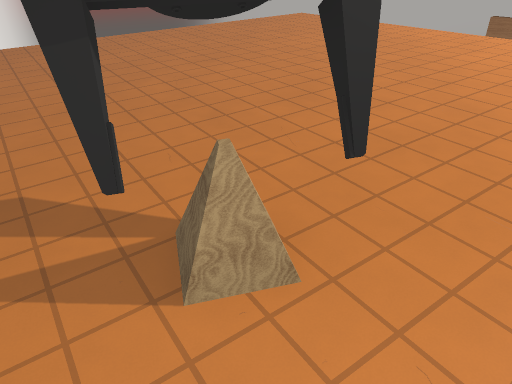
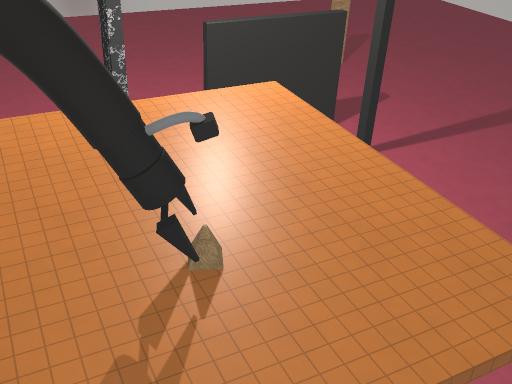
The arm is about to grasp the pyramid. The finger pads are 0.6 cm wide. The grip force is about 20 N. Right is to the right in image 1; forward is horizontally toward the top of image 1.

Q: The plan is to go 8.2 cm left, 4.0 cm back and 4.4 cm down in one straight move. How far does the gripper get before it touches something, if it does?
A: About 4.9 cm
